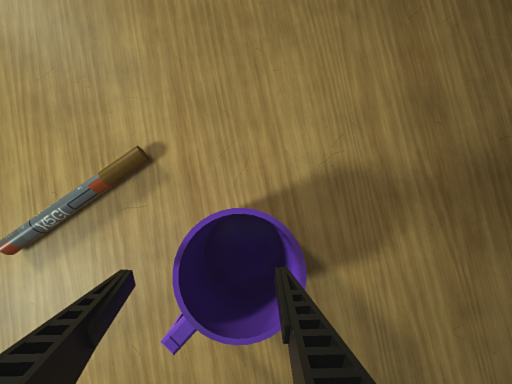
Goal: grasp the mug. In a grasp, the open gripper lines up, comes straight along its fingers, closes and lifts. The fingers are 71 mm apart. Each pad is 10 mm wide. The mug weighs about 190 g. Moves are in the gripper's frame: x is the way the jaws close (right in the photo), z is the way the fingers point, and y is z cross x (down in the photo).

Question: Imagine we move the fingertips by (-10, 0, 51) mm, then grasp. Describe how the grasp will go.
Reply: It's held firmly, and lifts cleanly.
